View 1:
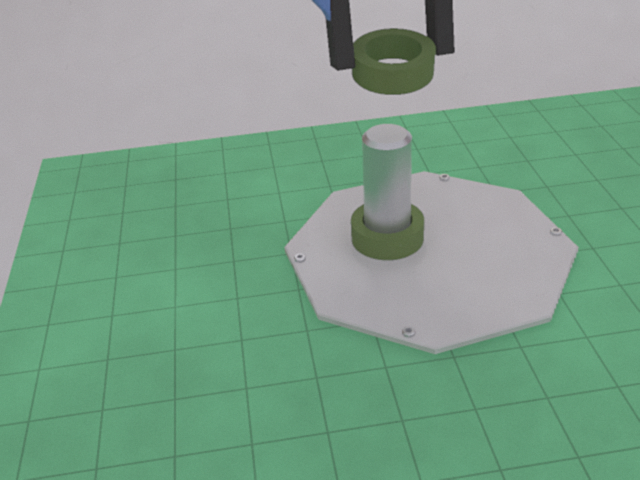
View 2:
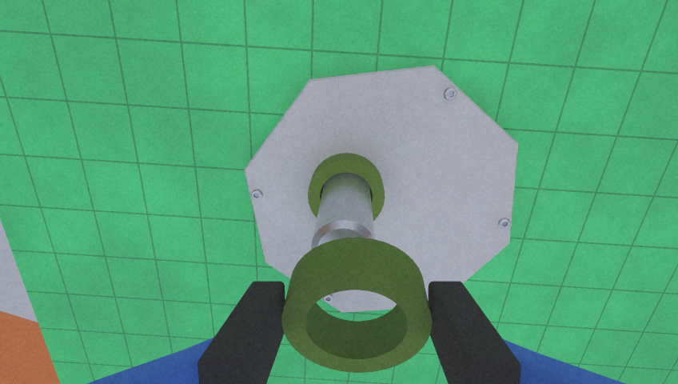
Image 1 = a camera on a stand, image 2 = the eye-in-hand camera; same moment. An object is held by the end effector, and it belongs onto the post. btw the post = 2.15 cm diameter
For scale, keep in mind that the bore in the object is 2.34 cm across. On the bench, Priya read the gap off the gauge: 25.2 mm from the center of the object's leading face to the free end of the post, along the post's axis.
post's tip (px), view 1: [386, 133]
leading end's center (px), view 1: [392, 73]
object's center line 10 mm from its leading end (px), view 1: [393, 51]
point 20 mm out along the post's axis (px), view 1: [386, 90]
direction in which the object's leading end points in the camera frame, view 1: [0.04, 0.73, 0.68]
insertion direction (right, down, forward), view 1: [0.06, 0.81, 0.59]
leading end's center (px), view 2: [356, 290]
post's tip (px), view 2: [343, 252]
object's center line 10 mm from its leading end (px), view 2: [356, 321]
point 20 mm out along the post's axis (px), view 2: [341, 291]
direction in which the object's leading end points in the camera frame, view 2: [0.04, -0.51, 0.86]
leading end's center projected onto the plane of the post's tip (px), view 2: [355, 239]
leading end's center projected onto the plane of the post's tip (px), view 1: [392, 127]

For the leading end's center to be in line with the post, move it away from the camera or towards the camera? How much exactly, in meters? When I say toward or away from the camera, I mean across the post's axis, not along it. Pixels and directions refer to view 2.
0.005 m away

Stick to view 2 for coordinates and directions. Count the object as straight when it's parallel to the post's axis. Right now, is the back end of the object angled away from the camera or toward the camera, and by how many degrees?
Away from the camera, 7.1 degrees

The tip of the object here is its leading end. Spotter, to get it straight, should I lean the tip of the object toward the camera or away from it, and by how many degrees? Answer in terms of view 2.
Away from the camera, 7.1°

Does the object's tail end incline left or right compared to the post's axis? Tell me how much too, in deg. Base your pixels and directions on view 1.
1.4° right

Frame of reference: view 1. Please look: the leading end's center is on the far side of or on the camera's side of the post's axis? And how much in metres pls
0.006 m to the far side
